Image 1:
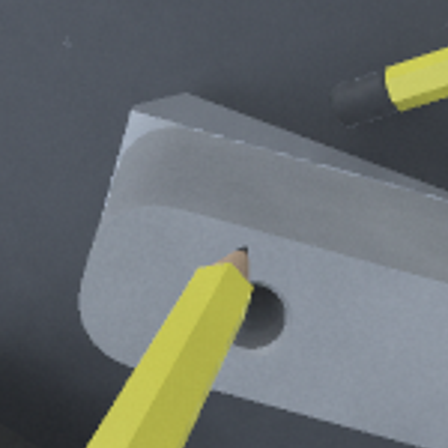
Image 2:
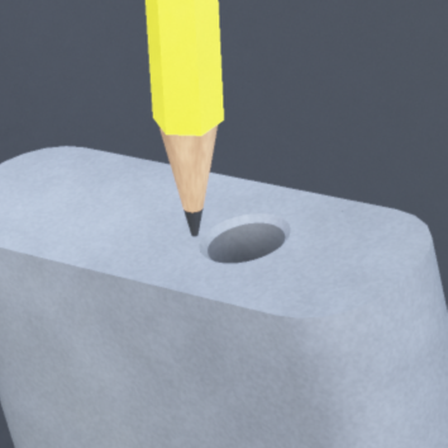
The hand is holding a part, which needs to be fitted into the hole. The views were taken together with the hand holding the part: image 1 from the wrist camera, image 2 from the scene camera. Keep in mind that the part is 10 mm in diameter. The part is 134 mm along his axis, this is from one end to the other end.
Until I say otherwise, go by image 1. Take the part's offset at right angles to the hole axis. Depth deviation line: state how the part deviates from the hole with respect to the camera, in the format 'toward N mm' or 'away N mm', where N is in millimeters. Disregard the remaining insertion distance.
toward 16.7 mm
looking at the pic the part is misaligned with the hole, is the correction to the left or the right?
to the right
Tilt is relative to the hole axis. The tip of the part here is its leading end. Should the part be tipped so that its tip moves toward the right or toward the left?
Its tip should move toward the left.
